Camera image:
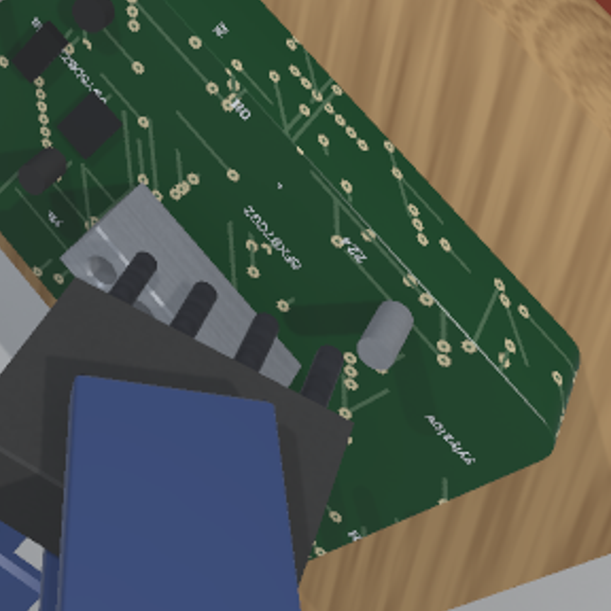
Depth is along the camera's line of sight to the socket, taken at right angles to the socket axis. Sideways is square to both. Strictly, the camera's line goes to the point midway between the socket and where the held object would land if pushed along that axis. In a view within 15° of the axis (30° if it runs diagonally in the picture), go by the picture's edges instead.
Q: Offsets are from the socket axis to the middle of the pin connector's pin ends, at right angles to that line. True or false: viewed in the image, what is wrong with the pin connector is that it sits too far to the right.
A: True

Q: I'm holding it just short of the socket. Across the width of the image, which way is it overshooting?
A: To the right.

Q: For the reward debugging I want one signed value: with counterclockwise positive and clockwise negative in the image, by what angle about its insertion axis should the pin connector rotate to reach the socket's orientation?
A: -26°

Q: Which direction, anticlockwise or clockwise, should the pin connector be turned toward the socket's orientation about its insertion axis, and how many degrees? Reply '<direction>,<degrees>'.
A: clockwise,26

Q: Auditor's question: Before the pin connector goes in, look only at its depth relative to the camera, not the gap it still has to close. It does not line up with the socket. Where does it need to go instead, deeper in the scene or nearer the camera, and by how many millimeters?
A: Deeper in the scene, 26.6 mm

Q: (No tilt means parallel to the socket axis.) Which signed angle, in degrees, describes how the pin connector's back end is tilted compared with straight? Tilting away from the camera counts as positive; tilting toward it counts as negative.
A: -4°

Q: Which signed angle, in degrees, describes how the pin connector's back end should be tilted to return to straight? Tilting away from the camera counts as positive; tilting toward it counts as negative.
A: +4°

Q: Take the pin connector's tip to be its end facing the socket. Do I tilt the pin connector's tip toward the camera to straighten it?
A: Yes.

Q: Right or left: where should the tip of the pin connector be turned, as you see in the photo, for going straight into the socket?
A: right

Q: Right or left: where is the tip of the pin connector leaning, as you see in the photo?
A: left

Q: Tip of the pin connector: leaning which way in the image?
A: Left
